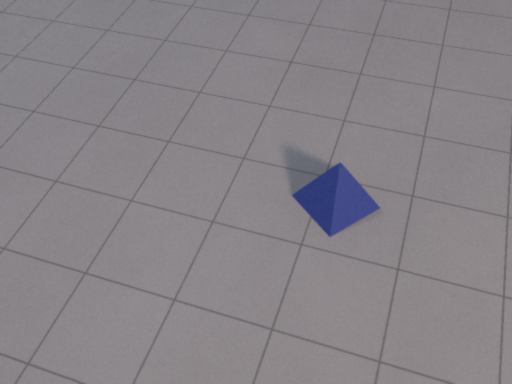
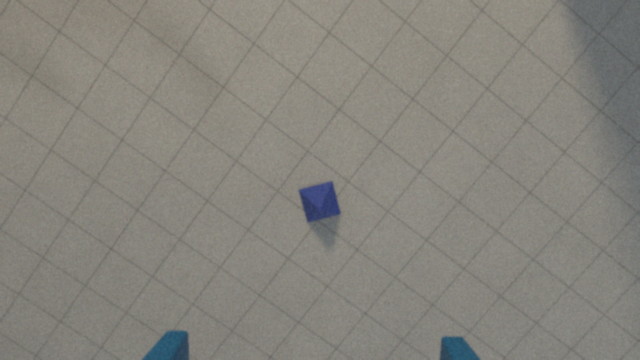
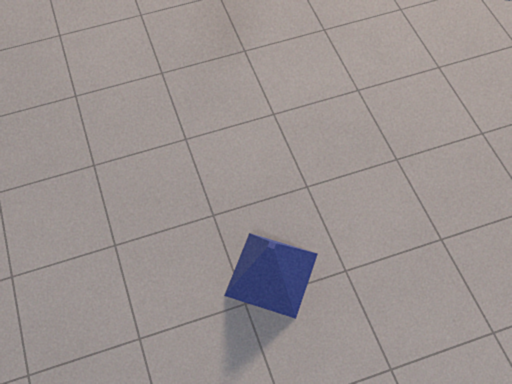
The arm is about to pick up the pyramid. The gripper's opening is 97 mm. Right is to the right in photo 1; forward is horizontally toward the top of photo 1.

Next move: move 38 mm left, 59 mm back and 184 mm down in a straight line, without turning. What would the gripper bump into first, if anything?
Nothing
